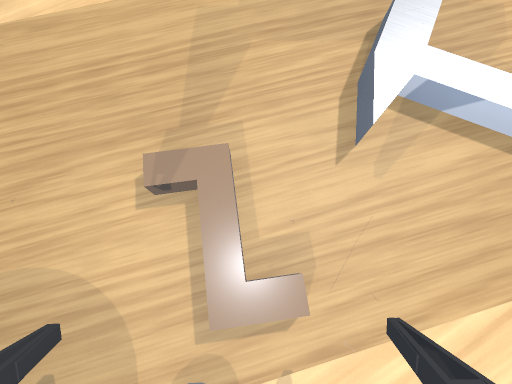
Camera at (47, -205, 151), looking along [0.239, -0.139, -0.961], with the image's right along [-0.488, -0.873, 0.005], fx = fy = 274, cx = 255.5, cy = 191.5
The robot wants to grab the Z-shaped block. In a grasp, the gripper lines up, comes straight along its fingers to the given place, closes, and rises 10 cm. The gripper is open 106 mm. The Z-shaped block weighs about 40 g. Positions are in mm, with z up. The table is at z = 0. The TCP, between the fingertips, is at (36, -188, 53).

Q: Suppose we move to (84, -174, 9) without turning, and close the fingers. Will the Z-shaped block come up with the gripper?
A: Yes.

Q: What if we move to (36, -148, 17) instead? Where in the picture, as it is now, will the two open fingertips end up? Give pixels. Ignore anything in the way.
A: (27, 363) and (273, 359)

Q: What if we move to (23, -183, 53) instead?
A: (58, 382) and (398, 375)

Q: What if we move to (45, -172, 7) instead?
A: (88, 311) and (305, 307)
